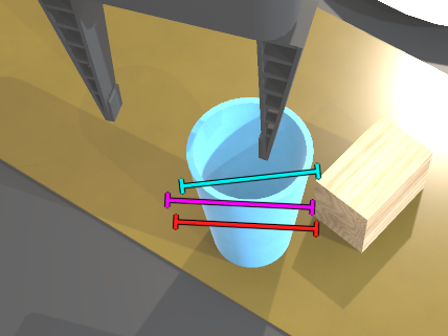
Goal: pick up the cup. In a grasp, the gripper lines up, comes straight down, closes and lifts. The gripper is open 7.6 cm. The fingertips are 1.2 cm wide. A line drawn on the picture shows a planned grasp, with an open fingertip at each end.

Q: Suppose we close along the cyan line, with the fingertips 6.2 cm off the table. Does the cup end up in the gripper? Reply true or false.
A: true
